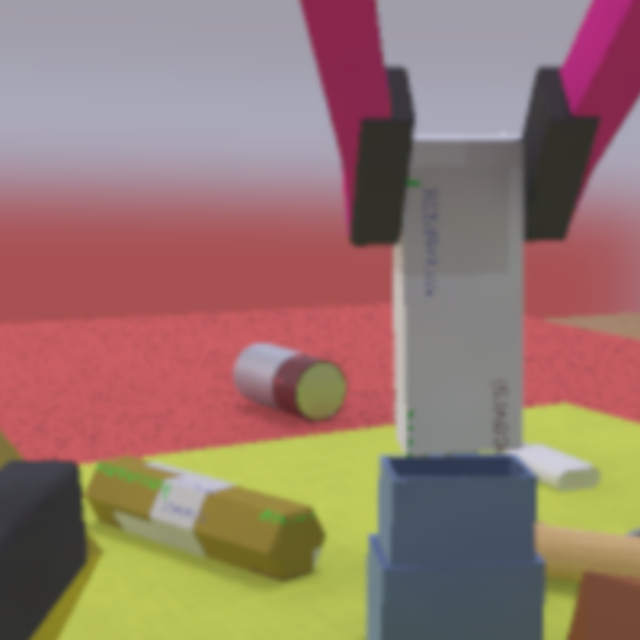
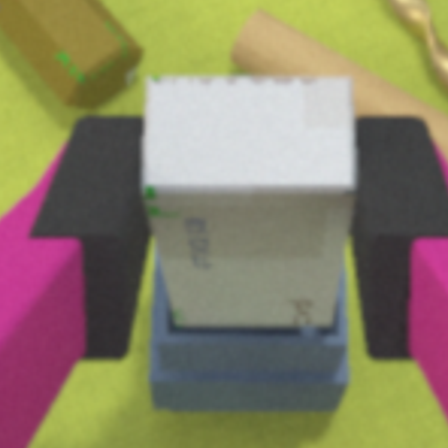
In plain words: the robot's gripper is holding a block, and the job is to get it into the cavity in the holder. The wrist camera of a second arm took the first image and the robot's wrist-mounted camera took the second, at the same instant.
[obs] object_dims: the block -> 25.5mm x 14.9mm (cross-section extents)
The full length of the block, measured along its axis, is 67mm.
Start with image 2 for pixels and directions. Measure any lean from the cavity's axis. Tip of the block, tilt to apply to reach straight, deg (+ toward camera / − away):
2°
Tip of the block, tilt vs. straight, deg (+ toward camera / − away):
-2°
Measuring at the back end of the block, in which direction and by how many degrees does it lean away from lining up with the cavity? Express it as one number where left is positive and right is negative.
+2°
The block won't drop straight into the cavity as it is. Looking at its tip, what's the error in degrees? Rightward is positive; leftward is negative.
+2°
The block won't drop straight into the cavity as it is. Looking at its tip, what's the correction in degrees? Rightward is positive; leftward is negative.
-2°
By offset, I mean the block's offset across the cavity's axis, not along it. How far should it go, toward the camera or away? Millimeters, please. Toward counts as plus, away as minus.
-1.5 mm
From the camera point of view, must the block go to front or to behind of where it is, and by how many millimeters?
To behind, 1.5 mm
